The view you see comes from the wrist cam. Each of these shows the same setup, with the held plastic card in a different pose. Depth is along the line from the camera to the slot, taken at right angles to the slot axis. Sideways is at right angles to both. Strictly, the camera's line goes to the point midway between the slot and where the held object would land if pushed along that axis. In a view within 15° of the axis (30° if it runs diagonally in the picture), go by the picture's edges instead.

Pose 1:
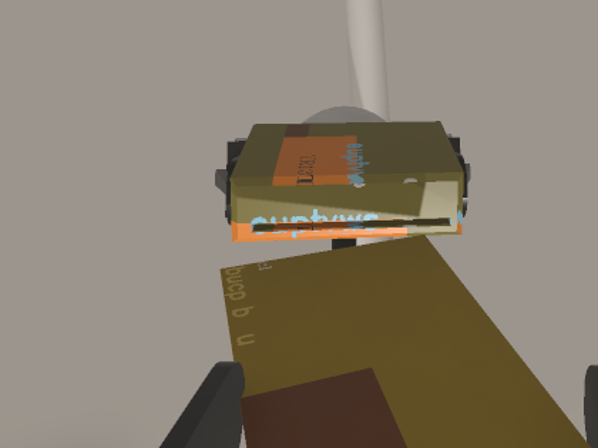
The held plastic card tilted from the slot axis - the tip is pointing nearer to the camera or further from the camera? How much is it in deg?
0 degrees
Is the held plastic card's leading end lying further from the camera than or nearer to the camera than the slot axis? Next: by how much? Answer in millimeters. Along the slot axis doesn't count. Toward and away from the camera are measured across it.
2 mm further
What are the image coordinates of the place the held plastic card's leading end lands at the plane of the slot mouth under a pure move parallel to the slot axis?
[328, 230]

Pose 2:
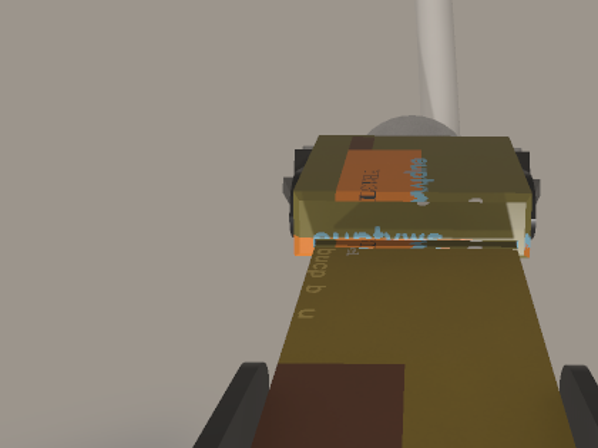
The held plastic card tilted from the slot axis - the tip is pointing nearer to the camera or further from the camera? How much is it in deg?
0 degrees
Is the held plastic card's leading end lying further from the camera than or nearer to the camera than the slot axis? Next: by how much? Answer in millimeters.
0 mm
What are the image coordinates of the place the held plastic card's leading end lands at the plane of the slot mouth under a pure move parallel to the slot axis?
[415, 243]

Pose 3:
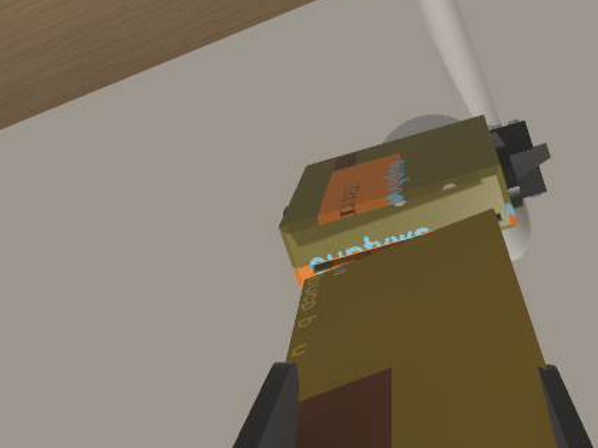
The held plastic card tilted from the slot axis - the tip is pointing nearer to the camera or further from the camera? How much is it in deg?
1 degree nearer
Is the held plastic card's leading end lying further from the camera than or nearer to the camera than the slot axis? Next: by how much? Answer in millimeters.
4 mm nearer
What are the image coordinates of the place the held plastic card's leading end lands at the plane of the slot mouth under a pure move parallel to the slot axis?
[400, 230]

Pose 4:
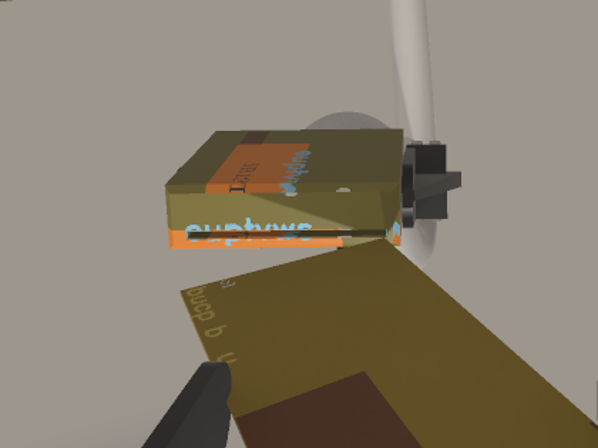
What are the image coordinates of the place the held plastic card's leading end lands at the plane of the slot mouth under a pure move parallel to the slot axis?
[299, 237]

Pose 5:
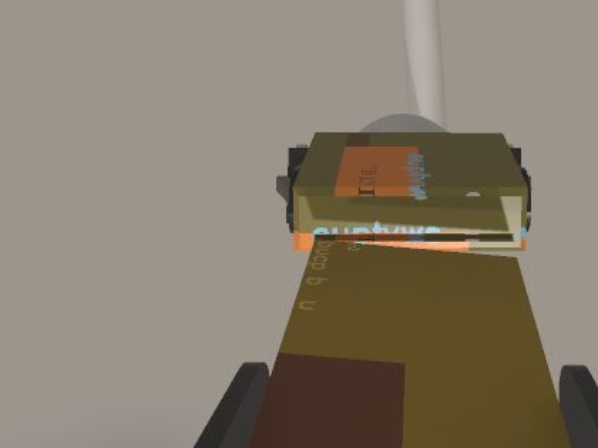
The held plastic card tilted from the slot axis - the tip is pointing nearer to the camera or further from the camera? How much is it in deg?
0 degrees
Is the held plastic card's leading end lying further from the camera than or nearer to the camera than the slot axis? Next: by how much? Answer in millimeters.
0 mm
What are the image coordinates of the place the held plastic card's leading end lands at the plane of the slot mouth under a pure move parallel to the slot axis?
[415, 238]

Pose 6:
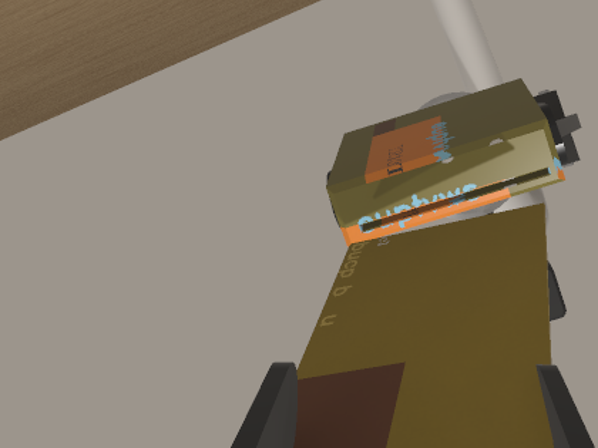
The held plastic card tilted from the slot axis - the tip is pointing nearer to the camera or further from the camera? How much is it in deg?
7 degrees nearer
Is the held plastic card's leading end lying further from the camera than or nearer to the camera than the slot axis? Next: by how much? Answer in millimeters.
2 mm further
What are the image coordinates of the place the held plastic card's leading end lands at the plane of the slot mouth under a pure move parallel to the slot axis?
[442, 207]

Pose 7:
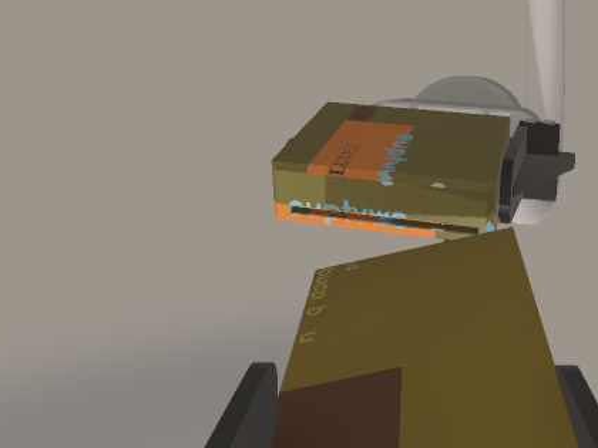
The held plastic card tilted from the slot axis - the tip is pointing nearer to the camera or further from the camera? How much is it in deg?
10 degrees further
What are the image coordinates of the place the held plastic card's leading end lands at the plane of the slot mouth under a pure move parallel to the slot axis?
[420, 231]
